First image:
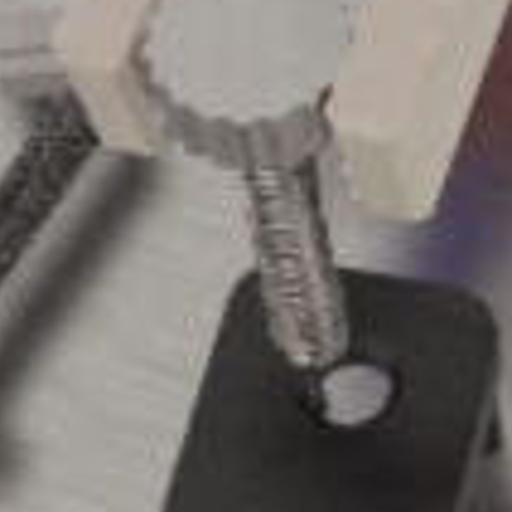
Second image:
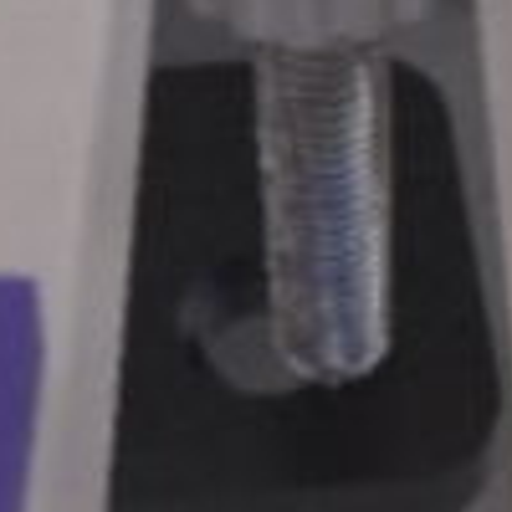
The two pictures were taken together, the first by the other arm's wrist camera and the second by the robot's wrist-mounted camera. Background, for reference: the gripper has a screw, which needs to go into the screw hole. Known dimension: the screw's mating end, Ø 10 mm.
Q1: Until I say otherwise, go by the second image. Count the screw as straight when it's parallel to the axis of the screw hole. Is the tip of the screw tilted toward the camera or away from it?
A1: away

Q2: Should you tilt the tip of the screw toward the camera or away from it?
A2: toward

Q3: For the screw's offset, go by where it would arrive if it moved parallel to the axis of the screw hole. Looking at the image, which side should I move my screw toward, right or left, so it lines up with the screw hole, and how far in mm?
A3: Left, 5.9 mm

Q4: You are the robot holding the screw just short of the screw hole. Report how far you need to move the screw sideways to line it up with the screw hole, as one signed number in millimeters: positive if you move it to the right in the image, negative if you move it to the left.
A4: -5.9 mm

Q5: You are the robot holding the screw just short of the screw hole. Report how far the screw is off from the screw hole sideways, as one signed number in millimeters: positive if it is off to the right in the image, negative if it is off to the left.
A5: +5.9 mm

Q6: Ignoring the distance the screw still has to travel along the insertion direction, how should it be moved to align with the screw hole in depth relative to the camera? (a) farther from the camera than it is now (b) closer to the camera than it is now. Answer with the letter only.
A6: a
